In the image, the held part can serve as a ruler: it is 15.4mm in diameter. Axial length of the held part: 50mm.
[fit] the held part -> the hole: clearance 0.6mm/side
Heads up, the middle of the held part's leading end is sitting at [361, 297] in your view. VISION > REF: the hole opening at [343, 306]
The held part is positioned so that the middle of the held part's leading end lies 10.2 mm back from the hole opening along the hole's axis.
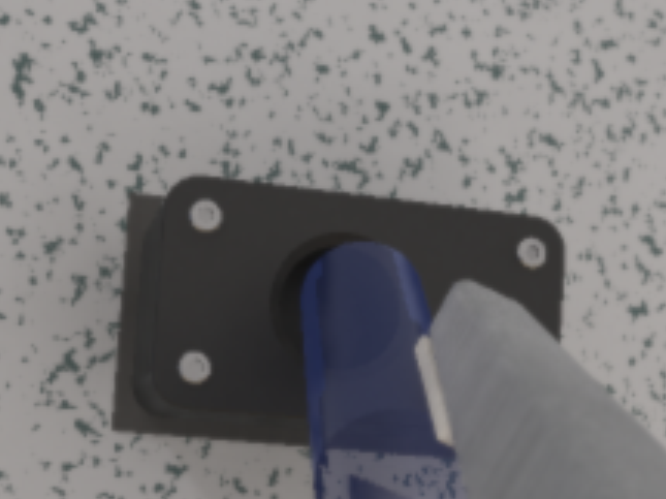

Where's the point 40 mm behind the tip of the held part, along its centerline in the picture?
[386, 436]
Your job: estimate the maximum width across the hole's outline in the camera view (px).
125 px
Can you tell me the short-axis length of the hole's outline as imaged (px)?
120 px
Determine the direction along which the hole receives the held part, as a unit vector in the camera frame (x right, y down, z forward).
[-0.24, 0.03, 0.97]
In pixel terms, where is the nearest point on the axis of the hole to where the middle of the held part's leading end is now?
[362, 297]
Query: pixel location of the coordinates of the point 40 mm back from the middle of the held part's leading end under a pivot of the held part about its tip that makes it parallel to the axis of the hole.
[461, 247]
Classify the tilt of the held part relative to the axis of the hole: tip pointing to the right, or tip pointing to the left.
right
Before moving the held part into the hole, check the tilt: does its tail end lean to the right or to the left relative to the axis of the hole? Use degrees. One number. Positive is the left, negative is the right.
8.9
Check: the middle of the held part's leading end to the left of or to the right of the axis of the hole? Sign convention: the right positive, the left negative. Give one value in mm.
0
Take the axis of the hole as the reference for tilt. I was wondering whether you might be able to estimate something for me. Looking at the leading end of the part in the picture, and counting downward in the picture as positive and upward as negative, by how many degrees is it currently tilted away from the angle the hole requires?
-27.5°
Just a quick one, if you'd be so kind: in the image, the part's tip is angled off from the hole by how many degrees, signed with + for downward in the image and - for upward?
-27.5°
